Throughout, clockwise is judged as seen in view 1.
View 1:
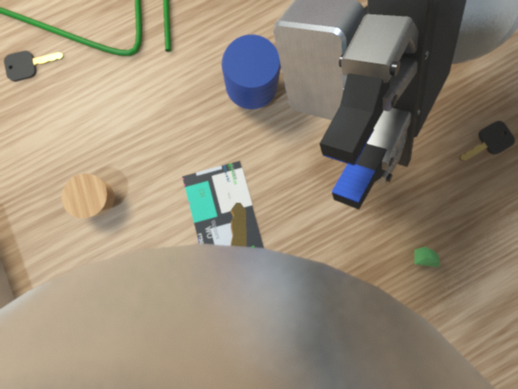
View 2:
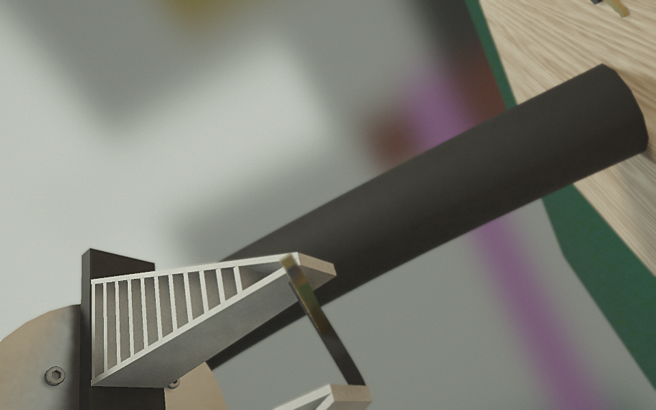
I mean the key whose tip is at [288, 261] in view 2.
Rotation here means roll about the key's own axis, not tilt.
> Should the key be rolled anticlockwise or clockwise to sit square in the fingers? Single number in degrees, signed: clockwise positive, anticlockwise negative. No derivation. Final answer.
-16
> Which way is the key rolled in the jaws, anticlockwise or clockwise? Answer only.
clockwise
